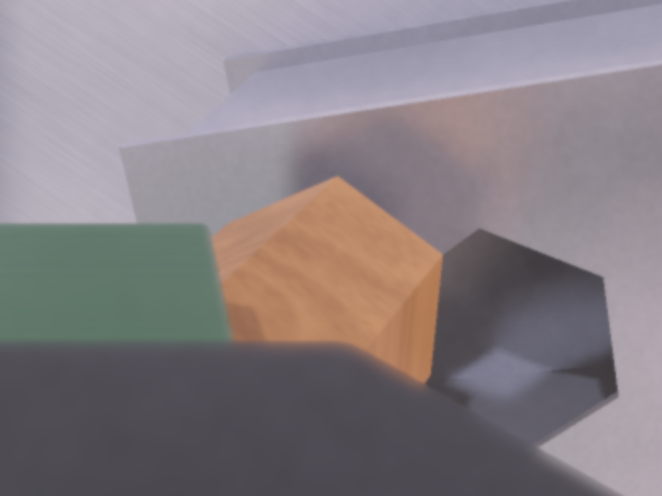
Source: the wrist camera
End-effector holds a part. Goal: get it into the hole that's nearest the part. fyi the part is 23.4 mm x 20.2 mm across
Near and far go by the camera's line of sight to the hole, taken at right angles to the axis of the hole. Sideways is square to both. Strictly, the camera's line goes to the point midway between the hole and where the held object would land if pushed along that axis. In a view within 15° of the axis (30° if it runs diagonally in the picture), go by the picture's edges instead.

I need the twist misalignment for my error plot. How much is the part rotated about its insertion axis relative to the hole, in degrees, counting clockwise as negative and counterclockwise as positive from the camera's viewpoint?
-14°

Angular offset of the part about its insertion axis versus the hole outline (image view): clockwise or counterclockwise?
clockwise

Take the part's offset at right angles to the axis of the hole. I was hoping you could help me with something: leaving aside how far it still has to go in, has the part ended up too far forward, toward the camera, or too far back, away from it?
forward

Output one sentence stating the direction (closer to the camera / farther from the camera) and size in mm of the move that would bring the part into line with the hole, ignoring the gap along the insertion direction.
Move it 2.0 mm farther from the camera.

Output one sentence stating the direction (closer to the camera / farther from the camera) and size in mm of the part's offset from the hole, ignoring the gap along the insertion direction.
The part is 2.0 mm closer to the camera.

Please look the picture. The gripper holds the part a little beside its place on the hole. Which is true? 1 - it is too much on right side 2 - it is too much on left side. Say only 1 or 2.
2

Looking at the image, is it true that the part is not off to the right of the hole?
Yes

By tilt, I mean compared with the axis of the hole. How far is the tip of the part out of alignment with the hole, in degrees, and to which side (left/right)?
4 degrees, right

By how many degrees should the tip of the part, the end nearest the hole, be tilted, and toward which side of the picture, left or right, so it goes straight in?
4° to the left
